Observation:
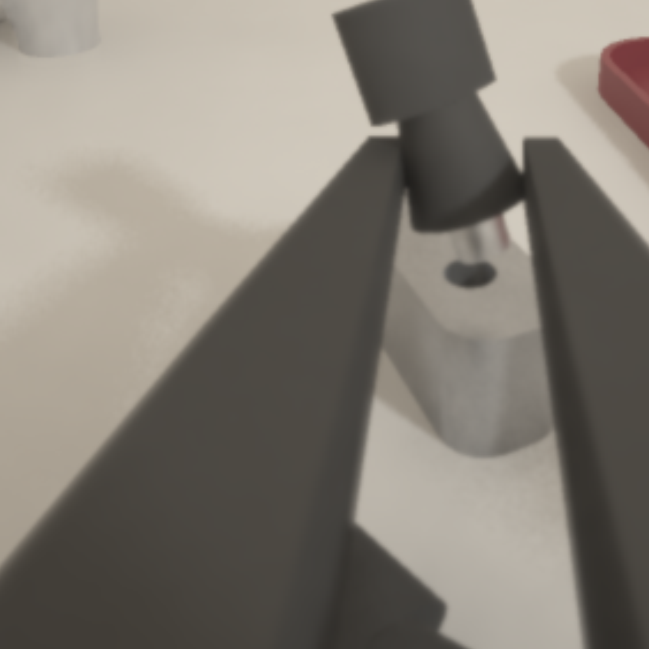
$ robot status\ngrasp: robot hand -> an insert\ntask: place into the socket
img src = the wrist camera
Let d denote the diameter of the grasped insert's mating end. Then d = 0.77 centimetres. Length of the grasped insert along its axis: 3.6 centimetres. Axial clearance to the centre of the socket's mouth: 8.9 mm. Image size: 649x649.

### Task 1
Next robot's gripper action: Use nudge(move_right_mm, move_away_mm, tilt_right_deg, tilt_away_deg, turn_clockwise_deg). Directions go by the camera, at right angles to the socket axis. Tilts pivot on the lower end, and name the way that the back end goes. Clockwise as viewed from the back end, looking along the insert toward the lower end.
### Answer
nudge(-2.1, 7.9, 18, -12, 0)

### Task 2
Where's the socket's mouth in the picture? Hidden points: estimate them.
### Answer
(470, 272)

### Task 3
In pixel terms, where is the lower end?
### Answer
(485, 250)

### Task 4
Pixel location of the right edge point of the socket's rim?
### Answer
(497, 273)

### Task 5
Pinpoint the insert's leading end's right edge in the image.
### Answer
(512, 242)

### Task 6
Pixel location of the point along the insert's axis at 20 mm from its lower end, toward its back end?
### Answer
(438, 110)

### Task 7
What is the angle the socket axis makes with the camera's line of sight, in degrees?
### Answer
56

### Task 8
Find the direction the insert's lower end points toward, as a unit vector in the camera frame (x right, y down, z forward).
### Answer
[0.30, 0.92, 0.25]

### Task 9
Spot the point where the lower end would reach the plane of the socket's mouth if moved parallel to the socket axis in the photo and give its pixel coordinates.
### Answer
(484, 305)
